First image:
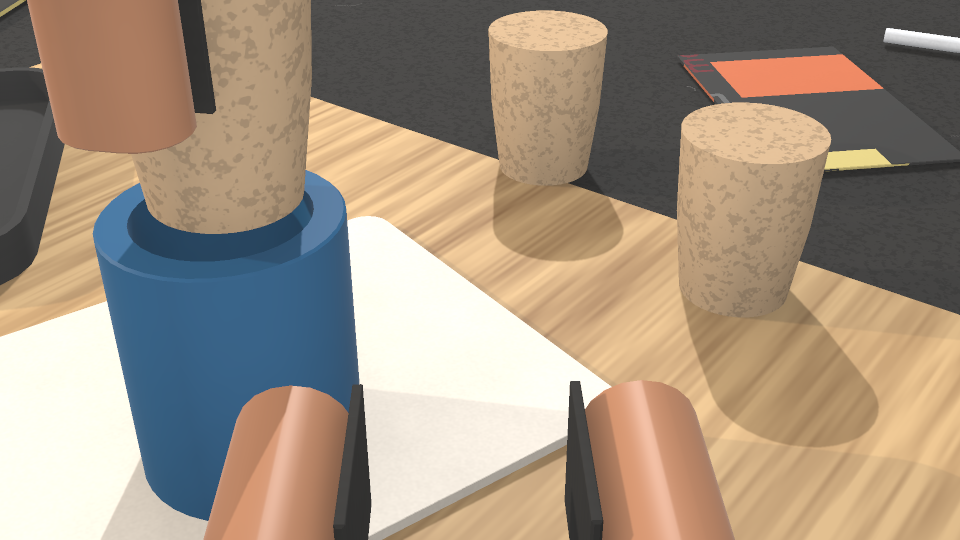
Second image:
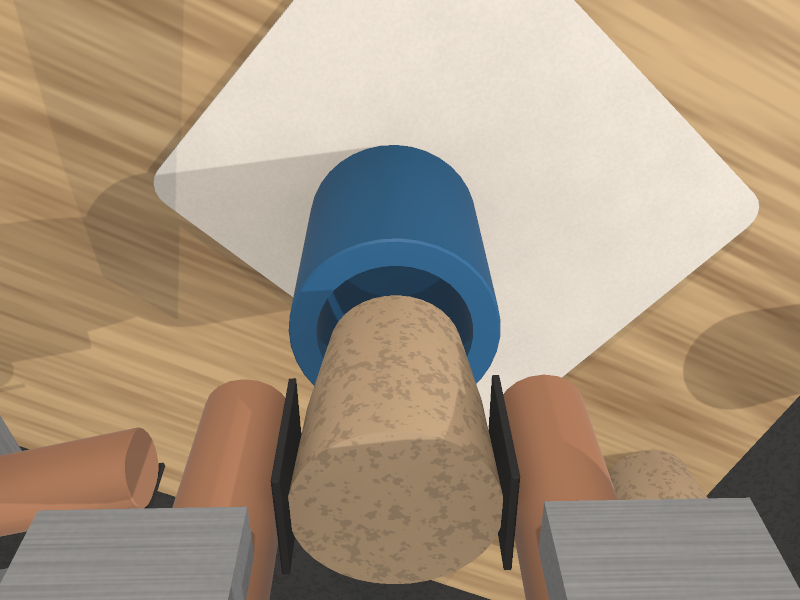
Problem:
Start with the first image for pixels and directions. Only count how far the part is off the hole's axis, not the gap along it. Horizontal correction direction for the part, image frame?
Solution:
left

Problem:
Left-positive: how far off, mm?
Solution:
-1.1 mm
